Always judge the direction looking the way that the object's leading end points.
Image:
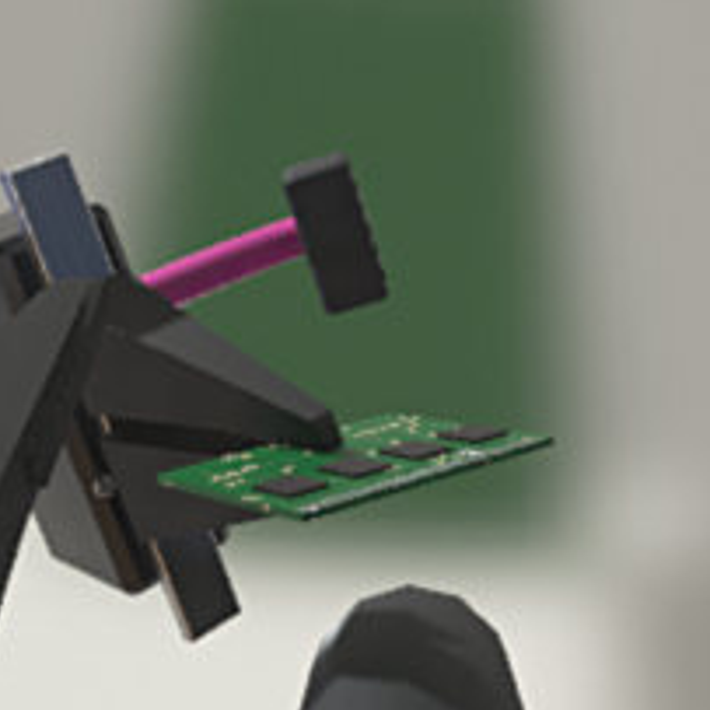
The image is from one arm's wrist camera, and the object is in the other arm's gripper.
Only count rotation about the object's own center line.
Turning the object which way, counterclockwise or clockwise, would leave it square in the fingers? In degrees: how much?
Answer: 14° clockwise

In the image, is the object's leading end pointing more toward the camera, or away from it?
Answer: toward

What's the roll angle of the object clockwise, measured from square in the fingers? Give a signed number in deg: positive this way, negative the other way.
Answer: -14
